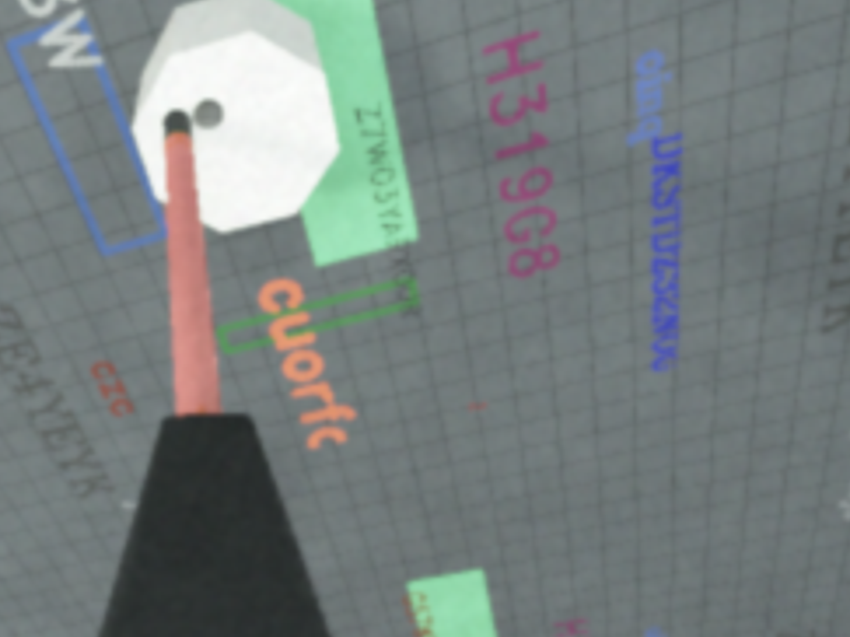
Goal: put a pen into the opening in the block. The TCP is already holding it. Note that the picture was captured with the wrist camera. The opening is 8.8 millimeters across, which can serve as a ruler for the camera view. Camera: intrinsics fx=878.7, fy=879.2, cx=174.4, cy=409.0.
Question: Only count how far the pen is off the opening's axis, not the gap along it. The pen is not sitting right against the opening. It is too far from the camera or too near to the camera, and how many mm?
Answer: Too far from the camera, by 2.0 mm.
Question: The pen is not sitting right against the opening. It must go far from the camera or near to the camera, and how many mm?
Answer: Near to the camera, by 2.0 mm.
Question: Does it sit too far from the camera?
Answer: Yes.
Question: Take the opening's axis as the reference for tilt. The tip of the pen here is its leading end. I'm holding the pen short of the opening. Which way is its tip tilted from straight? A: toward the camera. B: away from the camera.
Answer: A
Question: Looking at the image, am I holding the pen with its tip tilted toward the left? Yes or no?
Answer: Yes
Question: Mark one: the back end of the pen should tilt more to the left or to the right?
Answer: left
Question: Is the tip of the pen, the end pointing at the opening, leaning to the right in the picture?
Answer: No
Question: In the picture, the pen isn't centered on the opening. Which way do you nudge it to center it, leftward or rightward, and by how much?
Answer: Rightward, 8.4 mm
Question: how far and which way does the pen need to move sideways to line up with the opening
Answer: 8.4 mm right
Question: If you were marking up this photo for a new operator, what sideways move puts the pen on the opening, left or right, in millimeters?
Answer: Right, 8.4 mm
